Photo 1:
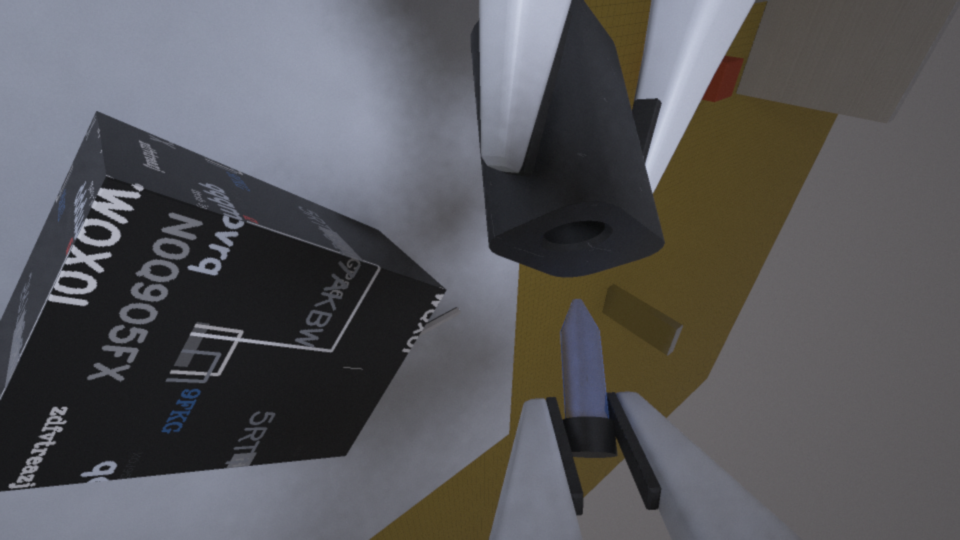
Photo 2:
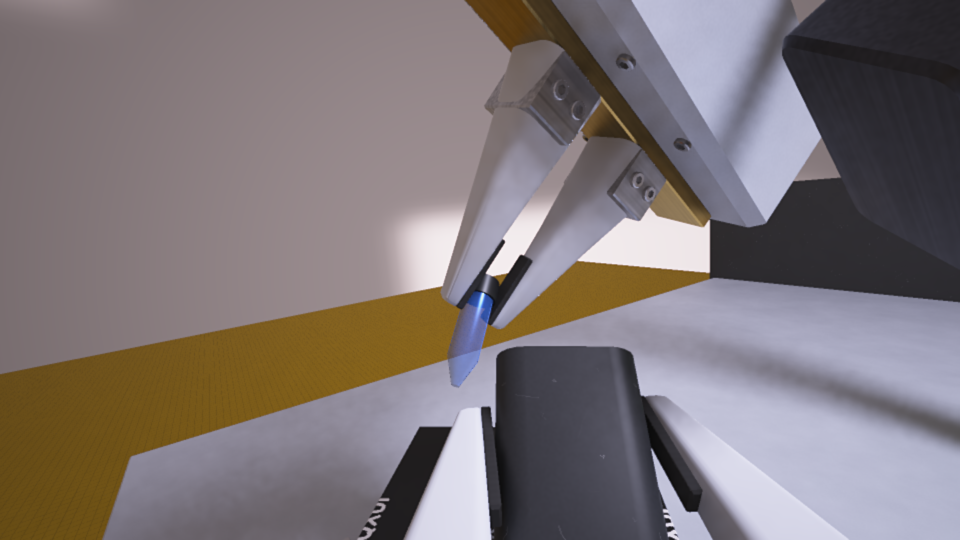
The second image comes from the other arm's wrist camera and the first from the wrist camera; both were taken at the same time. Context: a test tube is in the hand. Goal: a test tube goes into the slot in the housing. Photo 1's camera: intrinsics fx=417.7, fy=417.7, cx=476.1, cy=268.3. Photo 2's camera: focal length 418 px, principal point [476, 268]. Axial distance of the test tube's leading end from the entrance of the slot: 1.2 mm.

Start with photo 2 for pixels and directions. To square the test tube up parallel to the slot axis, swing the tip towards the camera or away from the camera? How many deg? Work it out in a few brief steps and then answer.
Tip at [455, 385]
30 mm back along its center line: [479, 295]
If it were straight, that would be at [461, 295]
The difference has a component of 1.1 px towards the camera
At about 1.69 px/mm, that's 1.1 / 1.69 = 0.7 mm
Its rear end leans asin(0.7 / 30) = 1° that way, so its tip points away from the camera
Answer: Towards, 1°
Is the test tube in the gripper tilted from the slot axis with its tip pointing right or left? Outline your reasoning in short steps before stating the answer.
Tip at [455, 385]
30 mm back along its center line: [479, 295]
If it were straight, that would be at [461, 295]
The difference has a component of 18.1 px right
At about 3.1 px/mm, that's 18.1 / 3.1 = 5.8 mm
Its rear end leans asin(5.8 / 30) = 11° that way, so its tip points left
Answer: Left
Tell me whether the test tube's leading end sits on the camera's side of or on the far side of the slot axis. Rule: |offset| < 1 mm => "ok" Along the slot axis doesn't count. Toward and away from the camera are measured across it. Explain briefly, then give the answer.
Photo 2: tip at [455, 385], slot at [581, 364]
Photo 1: tip at [577, 300], slot at [575, 237]
Let g be the gap along the axis, d the offset away from photo 2's camera, and s the offset to the right in photo 2
s ≈ -32.6 mm
In photo 2 it looks -3.8 mm out along the axis: 0.92 g - 0.38 d - 0.07 s = -3.8
In photo 1 it looks -2.1 mm across the axis (right is positive): -0.9 d - 0.44 s = -2.1
Solving: g = 0.9 mm, d = 18.3 mm
Answer: Far side
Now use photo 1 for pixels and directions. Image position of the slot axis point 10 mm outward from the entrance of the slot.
[584, 294]
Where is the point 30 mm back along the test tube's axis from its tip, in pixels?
[587, 427]
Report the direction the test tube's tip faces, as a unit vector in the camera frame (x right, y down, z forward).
[0.04, -0.87, 0.49]
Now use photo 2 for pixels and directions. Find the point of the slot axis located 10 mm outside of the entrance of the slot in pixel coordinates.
[577, 326]
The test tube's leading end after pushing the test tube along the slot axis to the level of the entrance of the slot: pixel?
[454, 389]
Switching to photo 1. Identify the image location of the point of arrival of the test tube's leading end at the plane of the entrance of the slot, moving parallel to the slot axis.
[576, 296]
